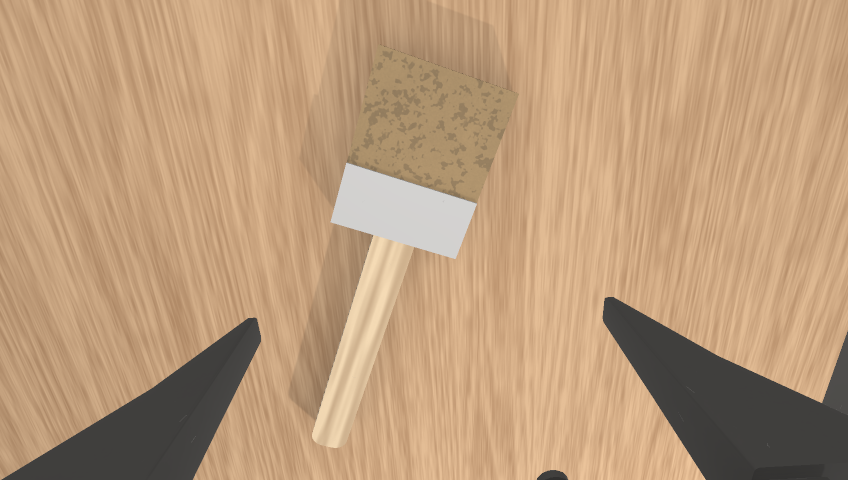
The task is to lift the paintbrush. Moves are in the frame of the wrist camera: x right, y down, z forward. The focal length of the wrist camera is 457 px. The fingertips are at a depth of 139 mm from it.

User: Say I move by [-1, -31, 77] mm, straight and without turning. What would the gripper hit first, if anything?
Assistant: The table

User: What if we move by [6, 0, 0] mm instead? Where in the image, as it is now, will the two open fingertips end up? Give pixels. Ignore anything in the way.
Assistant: [279, 328] and [623, 308]

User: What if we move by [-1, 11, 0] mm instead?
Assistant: [256, 363] and [600, 343]

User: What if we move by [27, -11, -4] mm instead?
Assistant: [344, 292] and [698, 271]

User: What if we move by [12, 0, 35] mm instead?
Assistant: [323, 310] and [598, 294]

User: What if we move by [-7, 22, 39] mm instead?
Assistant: [277, 364] and [545, 349]

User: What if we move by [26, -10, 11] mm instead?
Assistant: [349, 290] and [669, 271]

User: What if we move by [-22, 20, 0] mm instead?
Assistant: [185, 394] and [529, 374]
